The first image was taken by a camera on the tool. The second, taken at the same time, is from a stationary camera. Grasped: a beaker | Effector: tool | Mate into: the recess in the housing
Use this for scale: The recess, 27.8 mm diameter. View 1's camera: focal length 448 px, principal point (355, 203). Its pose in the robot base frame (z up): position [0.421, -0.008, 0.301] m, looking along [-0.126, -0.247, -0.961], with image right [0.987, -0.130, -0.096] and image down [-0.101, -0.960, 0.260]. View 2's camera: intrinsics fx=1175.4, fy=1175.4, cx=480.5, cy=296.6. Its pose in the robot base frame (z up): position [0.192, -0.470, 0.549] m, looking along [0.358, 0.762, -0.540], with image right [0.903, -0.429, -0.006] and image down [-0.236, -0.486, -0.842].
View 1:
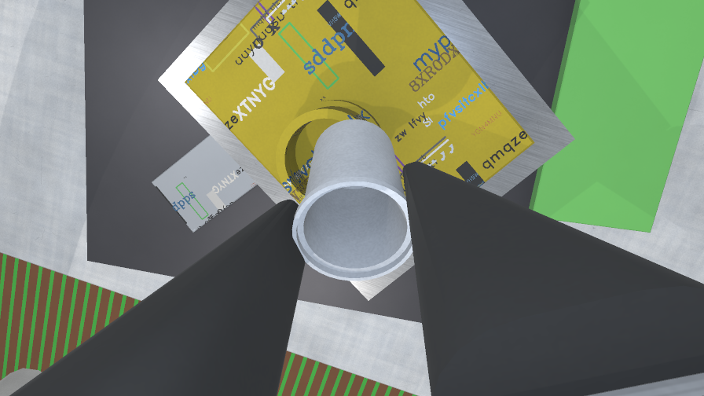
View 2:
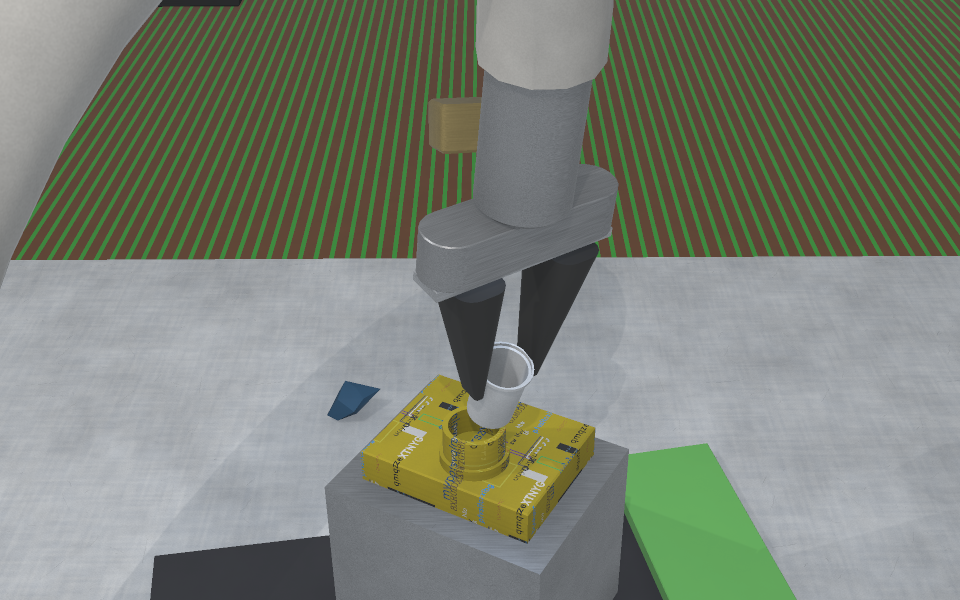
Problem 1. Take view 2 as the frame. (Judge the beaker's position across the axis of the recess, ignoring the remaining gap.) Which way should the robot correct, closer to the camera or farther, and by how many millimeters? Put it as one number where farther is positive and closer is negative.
-6 mm

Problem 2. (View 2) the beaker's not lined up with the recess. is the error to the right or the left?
to the right

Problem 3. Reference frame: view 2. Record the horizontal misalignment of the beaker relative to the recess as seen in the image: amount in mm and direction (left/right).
8 mm right

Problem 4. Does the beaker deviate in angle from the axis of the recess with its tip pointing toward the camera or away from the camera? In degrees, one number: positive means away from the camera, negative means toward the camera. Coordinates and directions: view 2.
+17
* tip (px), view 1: (353, 156)
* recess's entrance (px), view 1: (326, 161)
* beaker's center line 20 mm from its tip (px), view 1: (354, 191)
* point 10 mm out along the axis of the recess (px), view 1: (321, 167)
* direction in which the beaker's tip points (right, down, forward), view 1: [-0.01, -0.57, 0.82]
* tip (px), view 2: (489, 409)
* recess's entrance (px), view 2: (474, 424)
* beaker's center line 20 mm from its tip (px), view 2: (497, 387)
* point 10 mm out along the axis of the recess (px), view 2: (474, 409)
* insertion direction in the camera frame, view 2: [0.01, 0.84, 0.54]
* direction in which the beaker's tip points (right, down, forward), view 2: [-0.19, 0.64, 0.75]
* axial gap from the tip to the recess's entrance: 6 mm
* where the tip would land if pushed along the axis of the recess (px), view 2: (489, 417)
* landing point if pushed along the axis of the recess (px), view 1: (355, 153)

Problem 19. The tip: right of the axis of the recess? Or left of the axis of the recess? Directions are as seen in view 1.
right

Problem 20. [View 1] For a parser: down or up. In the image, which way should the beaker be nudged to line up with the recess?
down

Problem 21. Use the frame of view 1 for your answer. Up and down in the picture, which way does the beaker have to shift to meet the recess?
Down
